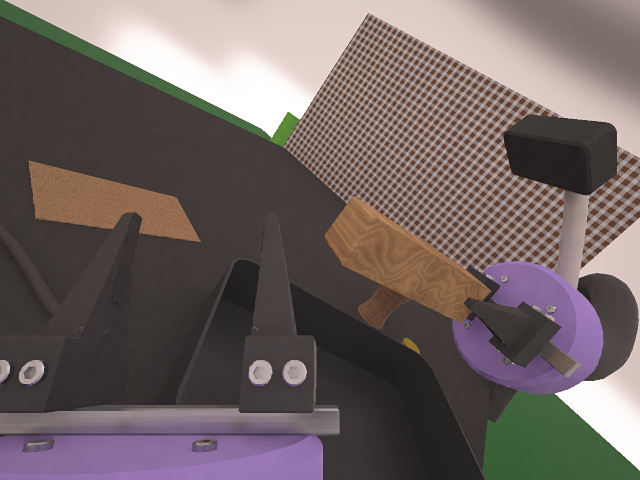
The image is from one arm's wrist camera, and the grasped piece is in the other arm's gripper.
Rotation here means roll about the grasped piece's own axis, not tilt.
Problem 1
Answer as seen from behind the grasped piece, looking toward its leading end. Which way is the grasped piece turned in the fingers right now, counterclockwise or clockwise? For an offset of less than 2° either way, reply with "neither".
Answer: counterclockwise
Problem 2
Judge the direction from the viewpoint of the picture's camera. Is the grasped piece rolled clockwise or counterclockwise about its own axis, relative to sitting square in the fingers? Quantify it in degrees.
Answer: clockwise, 4°
